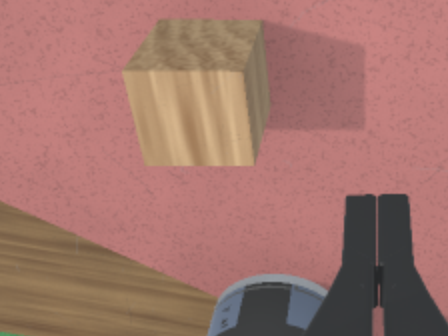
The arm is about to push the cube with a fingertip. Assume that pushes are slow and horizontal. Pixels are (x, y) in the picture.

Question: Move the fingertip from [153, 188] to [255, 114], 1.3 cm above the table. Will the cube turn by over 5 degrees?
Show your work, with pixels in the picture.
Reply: In the picture, it goes mostly right.
The center of mass is at [205, 90]. Projected to the push's height, it's at [209, 81].
The push's line passes below the center of mass.
Pushing right, below the center of mass, turns it counterclockwise.
Answer: Yes
